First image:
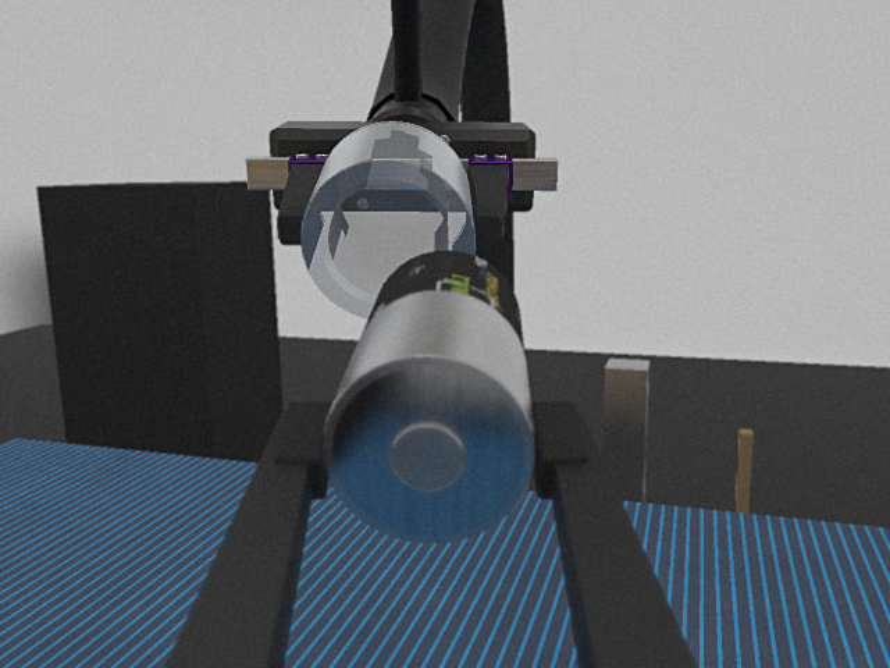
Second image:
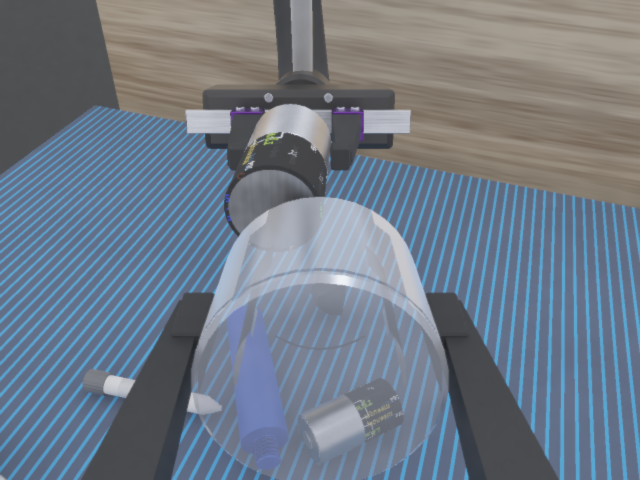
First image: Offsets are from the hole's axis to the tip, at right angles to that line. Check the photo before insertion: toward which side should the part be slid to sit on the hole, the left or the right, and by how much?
The left, 15.5 mm
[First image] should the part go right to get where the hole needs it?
no
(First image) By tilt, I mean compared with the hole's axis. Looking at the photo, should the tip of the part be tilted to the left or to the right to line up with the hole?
To the left.
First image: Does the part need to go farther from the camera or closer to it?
Farther from the camera, by 2.9 mm.
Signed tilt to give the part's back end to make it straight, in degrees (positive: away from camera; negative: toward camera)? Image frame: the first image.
+8°
